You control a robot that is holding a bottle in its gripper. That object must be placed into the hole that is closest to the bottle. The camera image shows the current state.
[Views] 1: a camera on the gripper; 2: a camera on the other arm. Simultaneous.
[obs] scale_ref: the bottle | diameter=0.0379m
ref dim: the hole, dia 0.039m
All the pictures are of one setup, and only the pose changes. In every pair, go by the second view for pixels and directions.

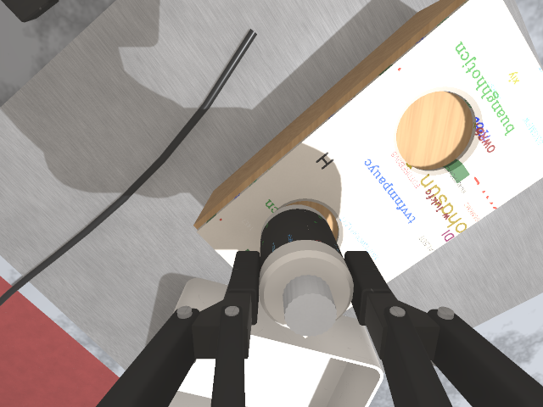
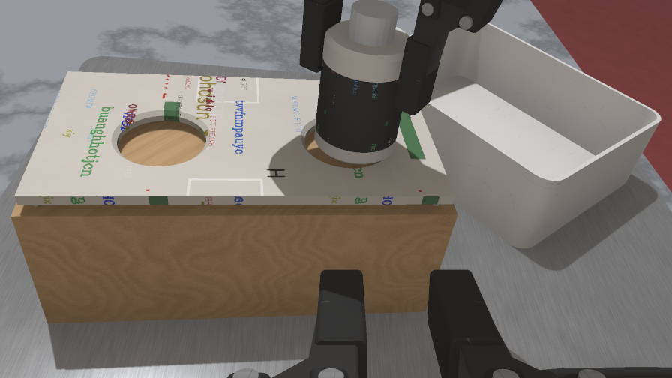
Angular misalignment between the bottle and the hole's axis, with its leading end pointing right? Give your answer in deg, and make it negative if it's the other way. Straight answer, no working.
0
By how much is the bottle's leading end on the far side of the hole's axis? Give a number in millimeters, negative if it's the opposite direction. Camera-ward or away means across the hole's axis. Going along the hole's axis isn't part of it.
-2
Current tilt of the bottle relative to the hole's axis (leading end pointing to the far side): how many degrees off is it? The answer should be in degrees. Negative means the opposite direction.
-2
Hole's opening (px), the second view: (345, 139)
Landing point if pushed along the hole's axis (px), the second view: (354, 144)
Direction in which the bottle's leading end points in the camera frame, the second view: [-0.11, 0.77, 0.63]

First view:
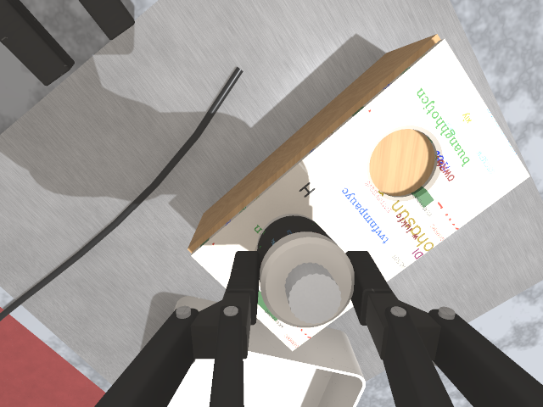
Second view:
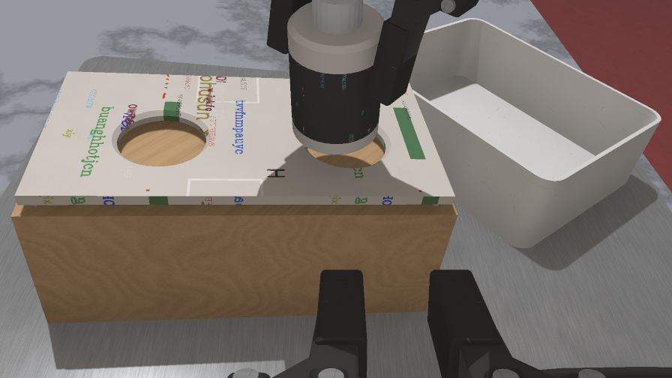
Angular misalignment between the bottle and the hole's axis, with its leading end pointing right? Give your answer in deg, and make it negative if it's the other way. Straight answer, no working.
5
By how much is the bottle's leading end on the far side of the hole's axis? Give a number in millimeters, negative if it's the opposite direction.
-12
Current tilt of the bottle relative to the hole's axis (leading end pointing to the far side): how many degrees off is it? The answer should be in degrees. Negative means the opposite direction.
7
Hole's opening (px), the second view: (345, 139)
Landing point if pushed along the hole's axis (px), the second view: (332, 152)
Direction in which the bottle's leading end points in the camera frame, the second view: [-0.01, 0.68, 0.73]

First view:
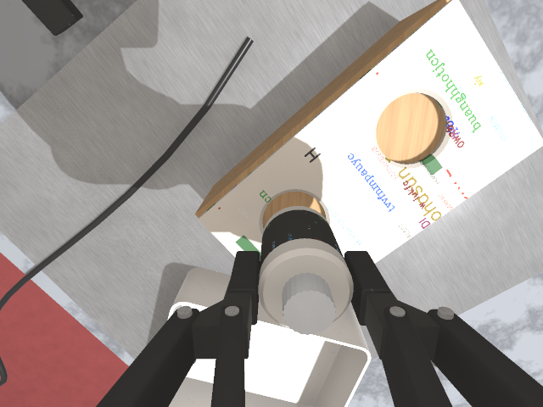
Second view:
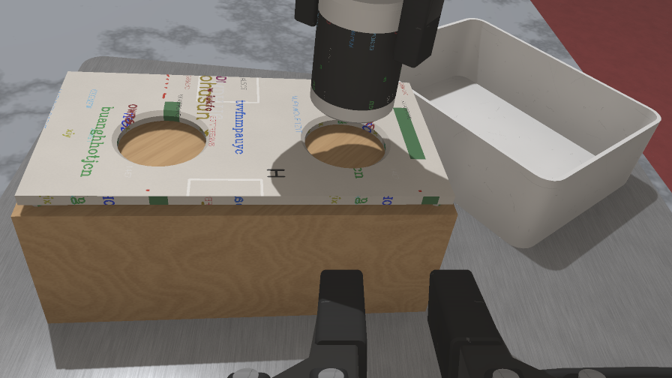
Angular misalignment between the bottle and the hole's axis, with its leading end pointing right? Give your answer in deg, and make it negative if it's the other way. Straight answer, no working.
0
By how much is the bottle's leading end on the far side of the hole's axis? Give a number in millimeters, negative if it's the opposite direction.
0
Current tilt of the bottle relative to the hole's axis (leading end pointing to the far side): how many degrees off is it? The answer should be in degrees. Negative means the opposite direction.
0
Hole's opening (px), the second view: (345, 139)
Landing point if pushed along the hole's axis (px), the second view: (345, 139)
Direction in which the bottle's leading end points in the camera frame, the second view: [-0.11, 0.75, 0.65]
